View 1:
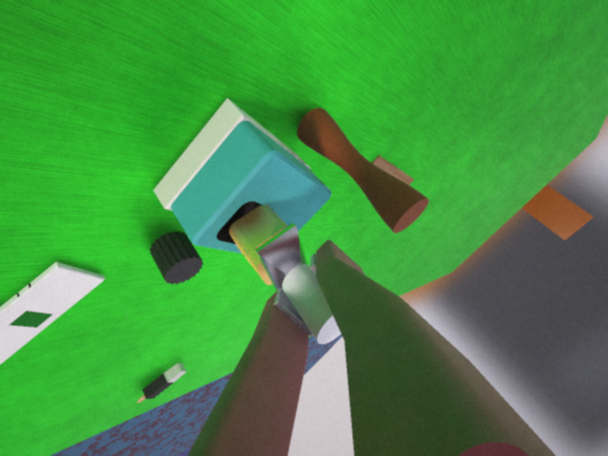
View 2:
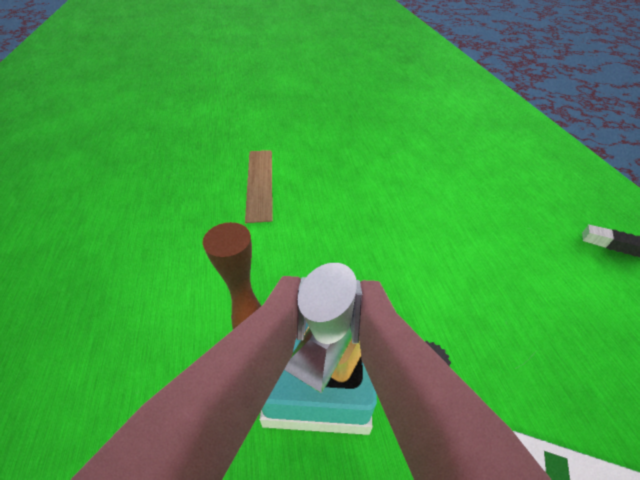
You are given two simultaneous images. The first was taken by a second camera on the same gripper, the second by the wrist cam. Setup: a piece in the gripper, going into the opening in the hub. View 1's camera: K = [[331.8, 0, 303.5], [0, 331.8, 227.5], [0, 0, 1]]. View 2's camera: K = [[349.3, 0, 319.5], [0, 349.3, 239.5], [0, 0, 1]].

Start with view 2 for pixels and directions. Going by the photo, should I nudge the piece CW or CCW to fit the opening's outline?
Nudge it 28° CCW.
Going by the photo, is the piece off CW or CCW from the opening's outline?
It's off 28° CW.
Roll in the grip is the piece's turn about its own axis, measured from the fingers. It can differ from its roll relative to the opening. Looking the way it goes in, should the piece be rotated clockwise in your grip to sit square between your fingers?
No
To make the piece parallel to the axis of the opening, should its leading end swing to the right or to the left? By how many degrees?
5 degrees left
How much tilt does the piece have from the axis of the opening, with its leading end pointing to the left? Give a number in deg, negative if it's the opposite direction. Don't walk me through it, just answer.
-5
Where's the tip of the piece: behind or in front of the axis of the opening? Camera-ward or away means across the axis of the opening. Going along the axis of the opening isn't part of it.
behind
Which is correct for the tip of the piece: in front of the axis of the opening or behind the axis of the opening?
behind
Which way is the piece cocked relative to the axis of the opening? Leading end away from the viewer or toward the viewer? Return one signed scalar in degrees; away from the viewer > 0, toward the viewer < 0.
6
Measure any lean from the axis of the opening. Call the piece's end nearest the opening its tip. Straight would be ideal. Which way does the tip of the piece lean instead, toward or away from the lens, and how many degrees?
Away from the lens, 6°
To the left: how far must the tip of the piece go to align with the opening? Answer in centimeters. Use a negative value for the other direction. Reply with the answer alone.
-0.07
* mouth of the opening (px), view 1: (246, 224)
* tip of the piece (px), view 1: (252, 227)
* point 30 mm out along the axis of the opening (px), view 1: (281, 271)
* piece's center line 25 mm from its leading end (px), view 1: (282, 261)
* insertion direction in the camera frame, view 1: [-0.58, -0.68, 0.44]
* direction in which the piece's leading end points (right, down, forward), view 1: [-0.60, -0.60, 0.53]
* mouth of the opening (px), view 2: (336, 361)
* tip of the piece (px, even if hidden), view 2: (336, 353)
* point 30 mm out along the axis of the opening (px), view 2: (339, 331)
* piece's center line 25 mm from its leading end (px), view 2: (333, 333)
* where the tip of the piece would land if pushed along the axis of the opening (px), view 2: (335, 355)
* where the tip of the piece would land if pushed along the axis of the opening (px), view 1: (251, 224)
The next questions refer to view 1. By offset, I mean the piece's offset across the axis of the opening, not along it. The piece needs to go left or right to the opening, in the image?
Left
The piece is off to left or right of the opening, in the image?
Right
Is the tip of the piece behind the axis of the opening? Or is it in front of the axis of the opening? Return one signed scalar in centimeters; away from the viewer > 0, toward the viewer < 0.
0.29
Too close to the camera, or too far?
Too far.
